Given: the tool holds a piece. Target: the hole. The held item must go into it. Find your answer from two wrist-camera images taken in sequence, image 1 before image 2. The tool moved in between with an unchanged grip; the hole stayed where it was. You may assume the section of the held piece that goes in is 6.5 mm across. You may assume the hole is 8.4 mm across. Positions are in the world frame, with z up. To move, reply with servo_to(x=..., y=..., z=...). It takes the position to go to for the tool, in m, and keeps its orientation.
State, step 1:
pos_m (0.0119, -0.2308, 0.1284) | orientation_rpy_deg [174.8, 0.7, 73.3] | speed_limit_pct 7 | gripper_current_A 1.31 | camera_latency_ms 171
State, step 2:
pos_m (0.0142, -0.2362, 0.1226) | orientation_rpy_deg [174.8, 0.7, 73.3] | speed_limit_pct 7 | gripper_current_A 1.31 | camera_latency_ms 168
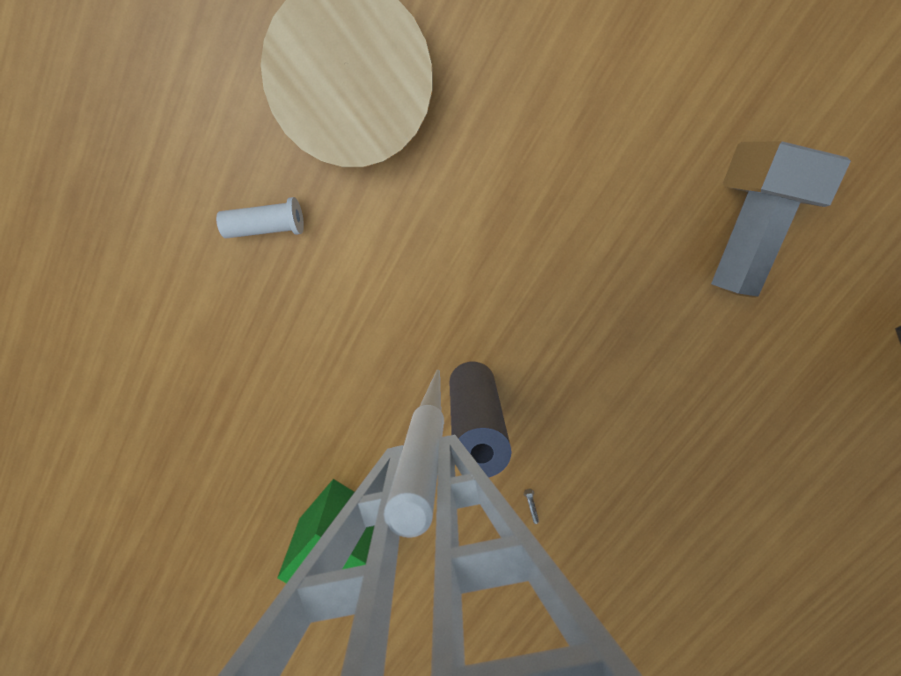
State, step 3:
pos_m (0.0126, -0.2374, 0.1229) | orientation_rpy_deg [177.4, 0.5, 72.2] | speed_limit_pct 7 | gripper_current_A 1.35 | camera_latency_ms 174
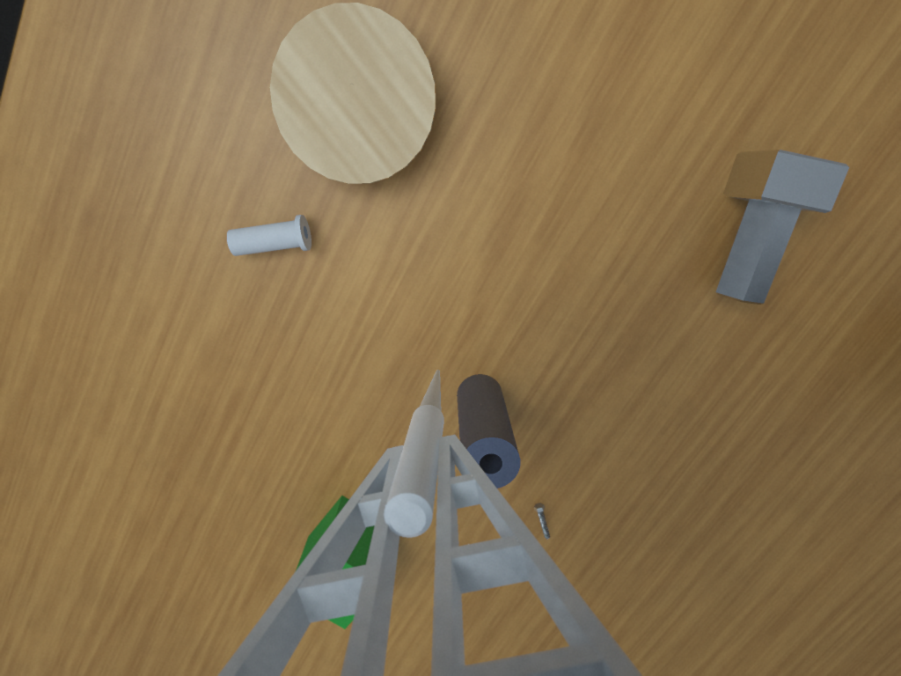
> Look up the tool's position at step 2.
(0.0142, -0.2362, 0.1226)

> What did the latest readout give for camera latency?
174 ms
